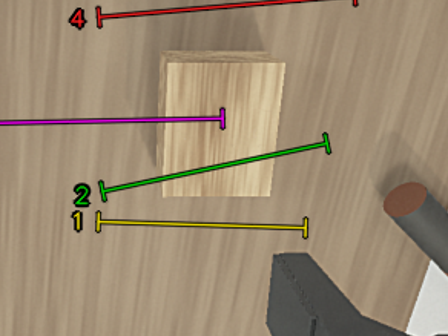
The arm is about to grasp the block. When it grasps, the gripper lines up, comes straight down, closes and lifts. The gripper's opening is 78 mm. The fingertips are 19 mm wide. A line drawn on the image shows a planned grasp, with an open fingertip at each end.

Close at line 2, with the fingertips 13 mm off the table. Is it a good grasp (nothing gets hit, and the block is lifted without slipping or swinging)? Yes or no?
Yes
